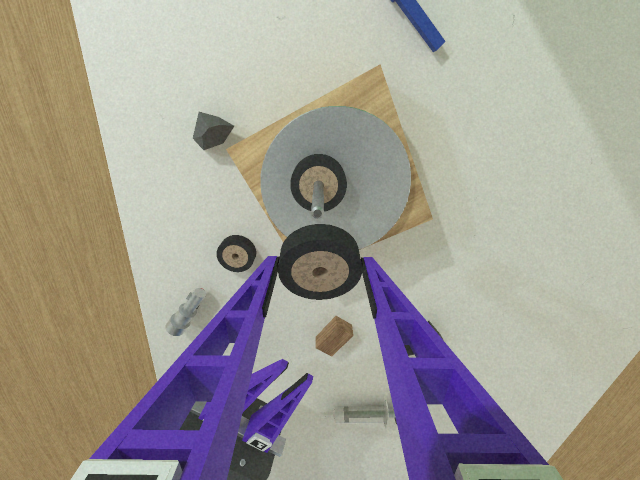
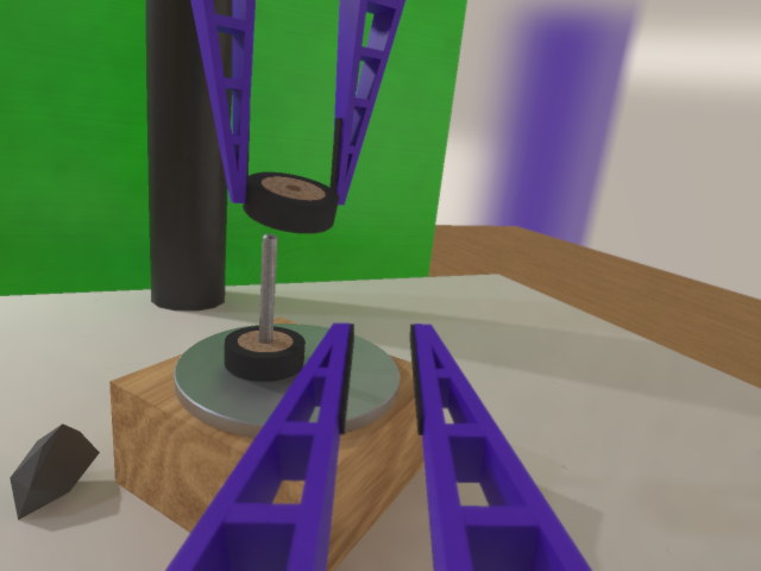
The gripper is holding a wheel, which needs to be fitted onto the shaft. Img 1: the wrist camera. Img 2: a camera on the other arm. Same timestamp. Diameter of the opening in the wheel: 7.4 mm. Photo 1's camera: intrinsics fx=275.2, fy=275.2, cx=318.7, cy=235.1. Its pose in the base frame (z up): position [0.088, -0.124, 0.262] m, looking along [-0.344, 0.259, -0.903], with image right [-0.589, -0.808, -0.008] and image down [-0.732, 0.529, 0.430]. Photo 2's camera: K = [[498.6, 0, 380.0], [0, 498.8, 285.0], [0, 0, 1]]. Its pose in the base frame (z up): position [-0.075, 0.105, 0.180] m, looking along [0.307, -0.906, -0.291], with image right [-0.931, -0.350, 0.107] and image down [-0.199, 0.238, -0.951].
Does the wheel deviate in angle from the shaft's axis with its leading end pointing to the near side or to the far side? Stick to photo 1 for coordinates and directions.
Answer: Near side

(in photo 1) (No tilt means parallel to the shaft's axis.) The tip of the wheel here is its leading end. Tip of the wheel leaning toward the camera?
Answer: Yes

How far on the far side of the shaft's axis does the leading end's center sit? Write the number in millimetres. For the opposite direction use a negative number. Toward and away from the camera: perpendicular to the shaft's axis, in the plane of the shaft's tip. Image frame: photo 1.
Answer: 17.2

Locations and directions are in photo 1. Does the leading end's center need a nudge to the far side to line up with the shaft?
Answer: No

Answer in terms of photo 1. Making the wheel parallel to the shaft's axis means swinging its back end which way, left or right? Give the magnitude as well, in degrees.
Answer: Left, 1.7°

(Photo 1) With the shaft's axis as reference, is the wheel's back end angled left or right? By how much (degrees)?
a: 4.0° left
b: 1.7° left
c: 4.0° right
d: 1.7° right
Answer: d
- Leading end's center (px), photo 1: (319, 254)
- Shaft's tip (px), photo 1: (317, 213)
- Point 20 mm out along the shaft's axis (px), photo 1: (317, 229)
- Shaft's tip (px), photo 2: (270, 234)
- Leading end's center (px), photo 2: (289, 215)
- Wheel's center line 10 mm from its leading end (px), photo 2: (292, 193)
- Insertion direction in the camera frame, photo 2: [-0.11, 0.95, 0.29]
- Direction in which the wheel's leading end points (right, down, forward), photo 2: [-0.24, 0.86, 0.44]
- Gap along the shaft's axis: 12.4 mm
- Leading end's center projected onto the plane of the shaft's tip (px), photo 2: (287, 243)
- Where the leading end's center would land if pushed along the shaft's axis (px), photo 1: (319, 243)

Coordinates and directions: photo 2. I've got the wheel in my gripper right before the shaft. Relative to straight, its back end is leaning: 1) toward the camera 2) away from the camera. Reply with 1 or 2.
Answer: 1

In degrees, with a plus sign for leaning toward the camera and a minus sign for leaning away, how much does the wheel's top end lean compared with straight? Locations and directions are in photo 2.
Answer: +11.0°
